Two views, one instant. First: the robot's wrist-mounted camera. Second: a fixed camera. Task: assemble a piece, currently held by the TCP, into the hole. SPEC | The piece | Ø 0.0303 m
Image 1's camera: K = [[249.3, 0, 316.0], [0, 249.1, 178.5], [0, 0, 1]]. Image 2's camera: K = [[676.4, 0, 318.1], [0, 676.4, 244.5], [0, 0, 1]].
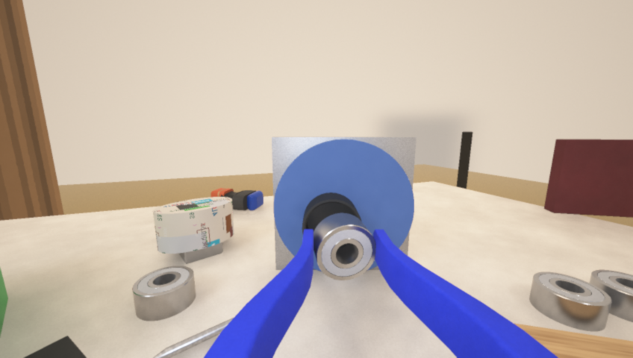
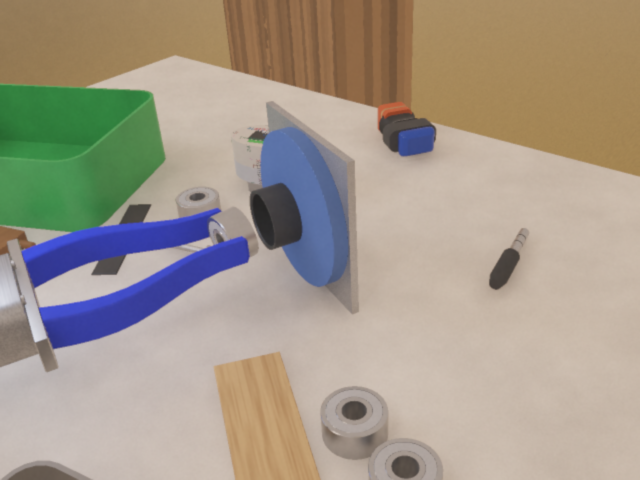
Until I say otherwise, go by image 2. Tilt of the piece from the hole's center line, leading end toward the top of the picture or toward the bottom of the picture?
Up

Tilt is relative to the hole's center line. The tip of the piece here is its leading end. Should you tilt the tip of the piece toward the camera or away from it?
toward

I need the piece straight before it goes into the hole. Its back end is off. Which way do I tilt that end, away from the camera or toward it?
Away from the camera.

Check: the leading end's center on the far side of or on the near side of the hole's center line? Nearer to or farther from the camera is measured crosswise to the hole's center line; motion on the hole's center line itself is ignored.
Near side

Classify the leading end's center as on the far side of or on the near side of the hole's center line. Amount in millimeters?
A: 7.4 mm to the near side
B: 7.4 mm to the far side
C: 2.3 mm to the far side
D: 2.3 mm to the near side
D
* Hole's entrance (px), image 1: [332, 228]
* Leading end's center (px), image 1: [339, 239]
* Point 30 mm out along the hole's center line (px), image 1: [336, 252]
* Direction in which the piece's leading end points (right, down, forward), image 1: [-0.16, -0.26, 0.95]
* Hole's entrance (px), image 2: [262, 220]
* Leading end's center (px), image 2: [243, 230]
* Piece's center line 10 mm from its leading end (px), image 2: [228, 238]
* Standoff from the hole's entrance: 13.2 mm
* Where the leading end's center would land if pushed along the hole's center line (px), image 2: [264, 224]
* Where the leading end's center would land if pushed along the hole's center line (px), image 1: [337, 229]
